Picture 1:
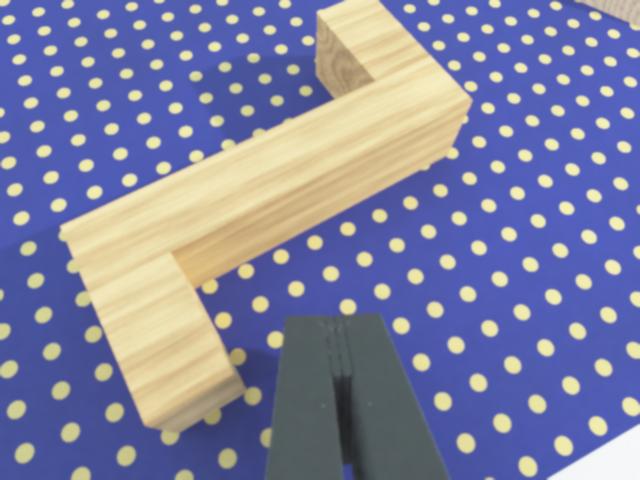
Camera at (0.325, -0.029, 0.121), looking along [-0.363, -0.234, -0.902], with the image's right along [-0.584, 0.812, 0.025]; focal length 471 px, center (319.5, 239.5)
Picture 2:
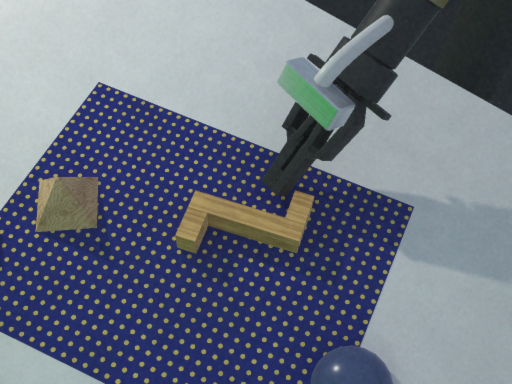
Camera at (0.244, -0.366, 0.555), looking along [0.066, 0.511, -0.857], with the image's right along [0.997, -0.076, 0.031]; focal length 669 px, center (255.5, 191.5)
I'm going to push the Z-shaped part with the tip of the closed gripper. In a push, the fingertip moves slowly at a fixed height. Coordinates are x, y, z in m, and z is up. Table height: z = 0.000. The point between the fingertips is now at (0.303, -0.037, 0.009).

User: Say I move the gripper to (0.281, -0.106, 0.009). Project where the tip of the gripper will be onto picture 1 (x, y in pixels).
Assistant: (182, 151)

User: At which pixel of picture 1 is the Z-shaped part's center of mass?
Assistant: (285, 184)

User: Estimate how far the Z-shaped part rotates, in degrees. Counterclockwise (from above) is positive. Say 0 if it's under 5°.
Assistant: -37

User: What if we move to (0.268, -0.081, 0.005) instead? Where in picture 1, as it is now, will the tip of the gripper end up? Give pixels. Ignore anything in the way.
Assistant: (279, 173)
